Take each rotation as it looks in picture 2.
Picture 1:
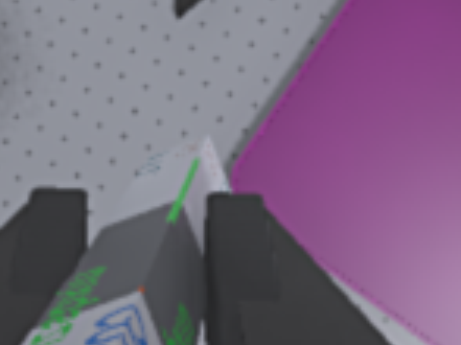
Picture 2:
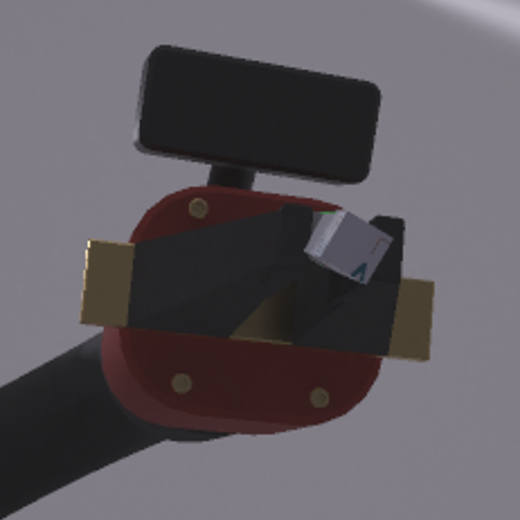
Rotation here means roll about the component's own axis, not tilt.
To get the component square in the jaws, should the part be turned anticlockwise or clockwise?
anticlockwise
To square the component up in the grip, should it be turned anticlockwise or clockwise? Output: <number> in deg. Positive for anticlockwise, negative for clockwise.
23
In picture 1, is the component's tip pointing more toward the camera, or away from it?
away
